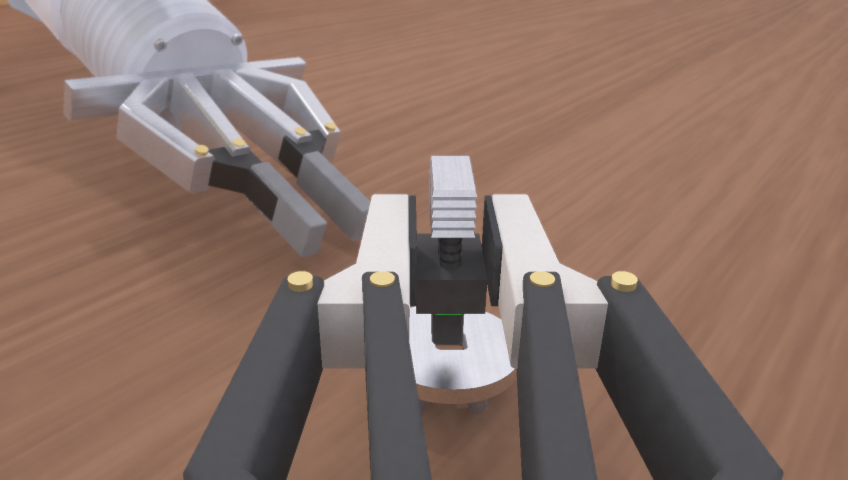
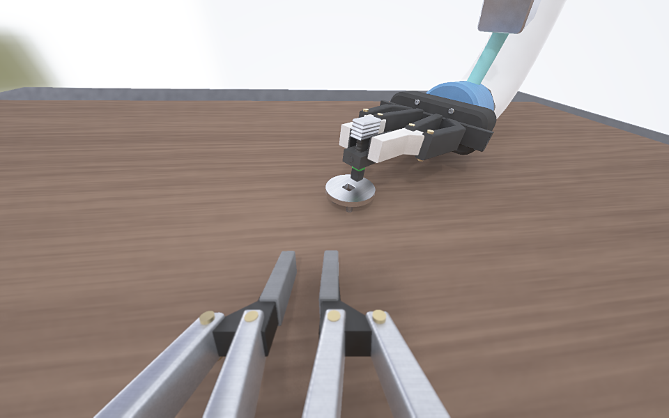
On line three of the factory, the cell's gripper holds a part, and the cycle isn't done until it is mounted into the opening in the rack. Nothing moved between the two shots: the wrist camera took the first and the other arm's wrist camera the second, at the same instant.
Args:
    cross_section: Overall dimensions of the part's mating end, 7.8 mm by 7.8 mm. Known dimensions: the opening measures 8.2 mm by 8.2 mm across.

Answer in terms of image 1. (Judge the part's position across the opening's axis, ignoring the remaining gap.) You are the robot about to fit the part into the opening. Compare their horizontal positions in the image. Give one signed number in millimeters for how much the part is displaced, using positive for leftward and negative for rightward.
+1.1 mm
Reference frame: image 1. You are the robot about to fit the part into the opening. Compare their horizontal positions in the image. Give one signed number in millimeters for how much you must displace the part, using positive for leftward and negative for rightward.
-1.1 mm
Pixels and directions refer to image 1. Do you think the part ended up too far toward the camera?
Yes
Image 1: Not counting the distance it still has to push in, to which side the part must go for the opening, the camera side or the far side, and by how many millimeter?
To the far side, 6.7 mm.
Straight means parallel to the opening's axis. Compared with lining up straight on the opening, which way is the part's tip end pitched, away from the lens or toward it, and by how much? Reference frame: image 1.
Away from the lens, 4°
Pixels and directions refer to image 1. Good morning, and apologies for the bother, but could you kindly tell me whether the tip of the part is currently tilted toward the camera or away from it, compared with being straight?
Away
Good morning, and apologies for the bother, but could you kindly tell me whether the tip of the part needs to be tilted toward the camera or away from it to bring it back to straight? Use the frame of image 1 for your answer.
Toward
